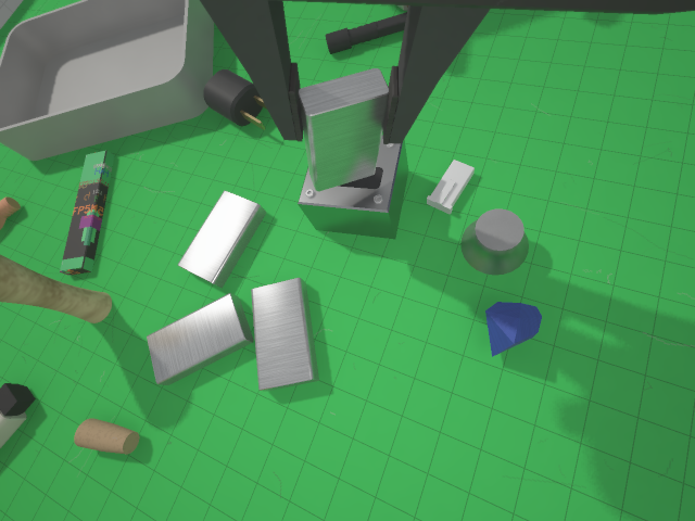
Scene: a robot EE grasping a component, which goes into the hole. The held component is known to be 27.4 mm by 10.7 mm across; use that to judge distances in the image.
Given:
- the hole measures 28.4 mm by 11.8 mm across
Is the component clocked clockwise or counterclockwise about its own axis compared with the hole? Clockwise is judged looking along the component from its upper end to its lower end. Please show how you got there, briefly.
Across its lower end, its midline runs from (312, 182) to (371, 164)
Matched to the hole, that would run from (311, 166) to (373, 179)
So it's rolled about 32° counterclockwise
So: counterclockwise
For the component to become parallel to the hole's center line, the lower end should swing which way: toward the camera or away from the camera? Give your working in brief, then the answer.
Lower end at (342, 173)
50 mm back along its center line: (343, 91)
If it were straight, that would be at (305, 85)
The difference has a component of 17.0 px toward the camera
At about 2.38 px/mm, that's 17.0 / 2.38 = 7.1 mm
Its upper end leans asin(7.1 / 50) = 8° that way, so its lower end points away from the camera
So: toward
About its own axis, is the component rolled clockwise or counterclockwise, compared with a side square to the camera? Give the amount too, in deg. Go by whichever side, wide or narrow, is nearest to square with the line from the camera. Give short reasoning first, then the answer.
Across its lower end, its midline runs from (312, 182) to (371, 164)
Square to the camera, that would run from (310, 172) to (373, 173)
So it's rolled about 20° counterclockwise
So: counterclockwise, 20 degrees
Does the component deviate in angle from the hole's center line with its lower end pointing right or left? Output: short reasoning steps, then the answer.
Lower end at (342, 173)
50 mm back along its center line: (343, 91)
If it were straight, that would be at (305, 85)
The difference has a component of 33.5 px right
At about 3.23 px/mm, that's 33.5 / 3.23 = 10.4 mm
Its upper end leans asin(10.4 / 50) = 12° that way, so its lower end points left
So: left
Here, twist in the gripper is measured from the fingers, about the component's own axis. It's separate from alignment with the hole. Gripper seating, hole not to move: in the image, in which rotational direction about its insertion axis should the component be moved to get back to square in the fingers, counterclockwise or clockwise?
Clockwise
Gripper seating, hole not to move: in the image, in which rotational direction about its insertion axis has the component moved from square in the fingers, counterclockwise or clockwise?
Counterclockwise
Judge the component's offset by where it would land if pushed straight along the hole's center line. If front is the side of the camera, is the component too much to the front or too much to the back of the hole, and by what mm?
Too much to the front, 6.5 mm.
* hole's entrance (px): (352, 176)
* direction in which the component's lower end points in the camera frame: [-0.02, 0.28, 0.96]
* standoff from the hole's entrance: 14.5 mm
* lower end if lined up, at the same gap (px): (345, 158)
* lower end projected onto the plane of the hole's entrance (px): (349, 190)
